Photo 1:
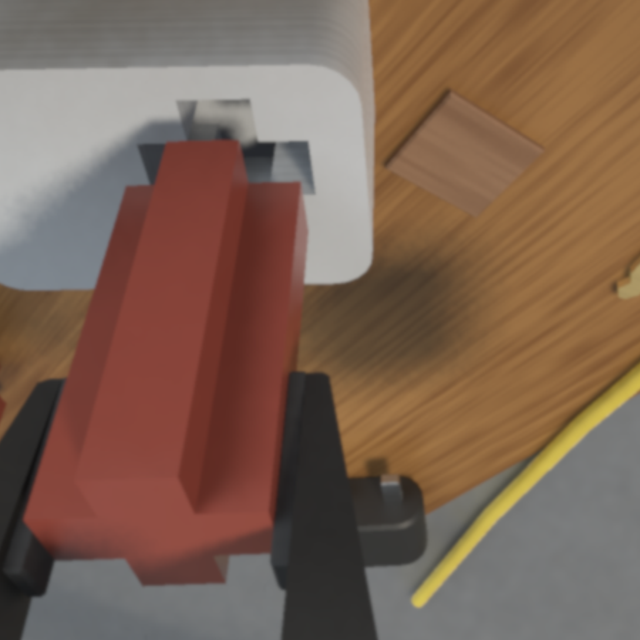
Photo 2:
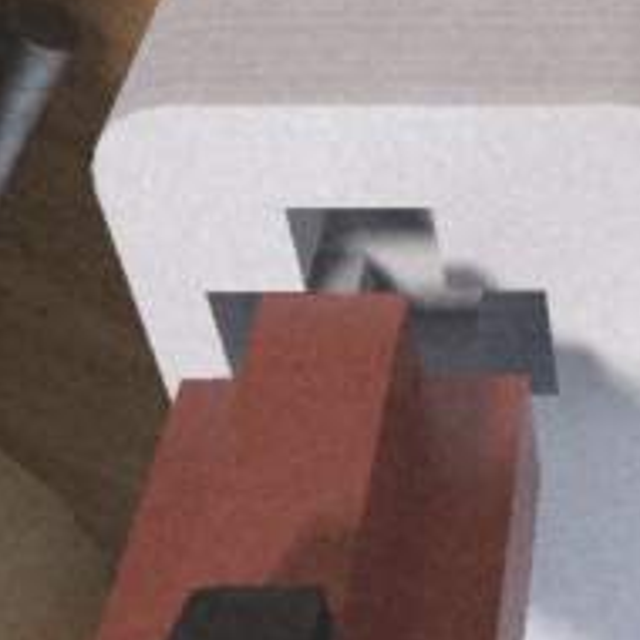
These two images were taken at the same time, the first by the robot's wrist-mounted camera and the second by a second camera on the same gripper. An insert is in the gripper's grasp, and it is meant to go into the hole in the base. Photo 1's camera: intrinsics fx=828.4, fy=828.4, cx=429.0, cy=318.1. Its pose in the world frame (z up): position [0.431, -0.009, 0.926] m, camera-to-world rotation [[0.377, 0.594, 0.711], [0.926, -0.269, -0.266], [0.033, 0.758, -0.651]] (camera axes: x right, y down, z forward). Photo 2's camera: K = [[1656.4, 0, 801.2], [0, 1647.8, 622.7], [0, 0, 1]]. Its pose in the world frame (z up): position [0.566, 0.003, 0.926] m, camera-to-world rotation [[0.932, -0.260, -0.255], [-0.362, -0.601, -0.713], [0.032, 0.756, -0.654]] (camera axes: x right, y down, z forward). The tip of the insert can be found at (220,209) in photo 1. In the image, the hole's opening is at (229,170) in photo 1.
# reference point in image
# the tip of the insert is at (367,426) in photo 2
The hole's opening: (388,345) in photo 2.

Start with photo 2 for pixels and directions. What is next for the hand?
It's lined up and straight, so push it straight in.
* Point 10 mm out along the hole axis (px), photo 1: (221,209)
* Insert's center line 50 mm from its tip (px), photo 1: (168,485)
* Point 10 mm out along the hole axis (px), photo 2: (372,423)
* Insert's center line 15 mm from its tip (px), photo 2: (339,559)
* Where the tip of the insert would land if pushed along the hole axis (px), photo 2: (383,346)
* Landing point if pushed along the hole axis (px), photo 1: (228,168)
